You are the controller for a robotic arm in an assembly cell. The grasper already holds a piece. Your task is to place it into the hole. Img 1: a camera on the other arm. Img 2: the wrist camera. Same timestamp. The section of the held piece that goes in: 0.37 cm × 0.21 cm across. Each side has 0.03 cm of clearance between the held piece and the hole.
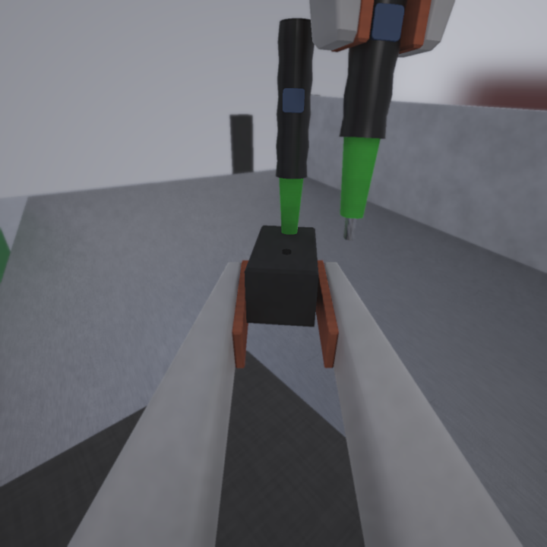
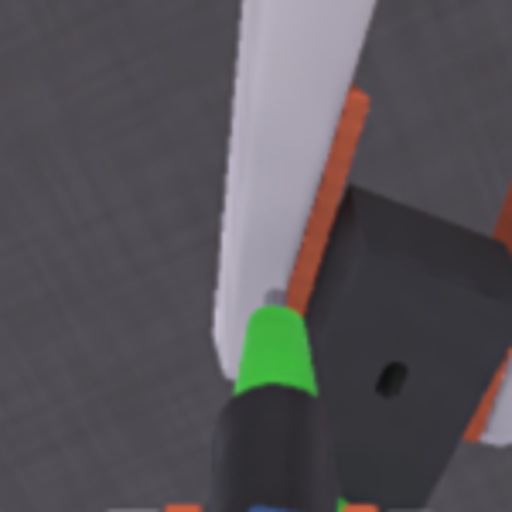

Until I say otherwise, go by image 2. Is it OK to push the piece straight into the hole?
Not yet. Tilt the piece's rear end 4 deg right and 3 deg to the near side, pivoting on its tip. Turn it 11 deg clockwise, as seen from its rear end. Move the piece 9.6 mm right and 13.5 mm to the far side. Then guide it straight in.
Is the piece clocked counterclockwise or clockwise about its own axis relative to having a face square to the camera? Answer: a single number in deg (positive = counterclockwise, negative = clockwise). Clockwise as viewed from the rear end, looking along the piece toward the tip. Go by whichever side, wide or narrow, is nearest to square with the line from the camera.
-11
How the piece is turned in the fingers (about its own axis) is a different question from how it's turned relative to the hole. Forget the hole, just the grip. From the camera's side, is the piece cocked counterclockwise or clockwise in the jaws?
clockwise
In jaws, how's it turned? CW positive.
+10°
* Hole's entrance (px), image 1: x=286, y=251
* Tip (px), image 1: x=348, y=238
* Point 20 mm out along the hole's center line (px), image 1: x=289, y=177
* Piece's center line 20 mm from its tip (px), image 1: x=359, y=153
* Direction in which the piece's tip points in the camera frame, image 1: [-0.05, 0.93, 0.37]
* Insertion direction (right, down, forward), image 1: [-0.01, 0.90, 0.44]
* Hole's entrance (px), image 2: x=391, y=380
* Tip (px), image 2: x=274, y=304
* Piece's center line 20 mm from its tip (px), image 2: x=273, y=422
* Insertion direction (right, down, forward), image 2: [-0.05, -0.55, 0.83]
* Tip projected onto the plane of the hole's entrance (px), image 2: x=270, y=275
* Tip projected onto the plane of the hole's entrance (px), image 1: x=345, y=263
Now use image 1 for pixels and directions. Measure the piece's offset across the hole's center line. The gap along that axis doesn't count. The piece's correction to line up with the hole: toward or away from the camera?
Away
